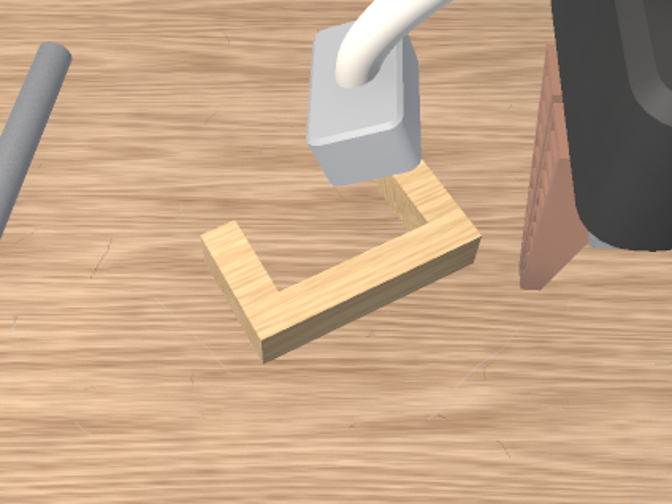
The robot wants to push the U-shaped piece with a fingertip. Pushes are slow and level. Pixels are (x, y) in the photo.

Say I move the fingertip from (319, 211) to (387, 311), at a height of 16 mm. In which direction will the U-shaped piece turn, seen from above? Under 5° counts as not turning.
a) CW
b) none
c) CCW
b
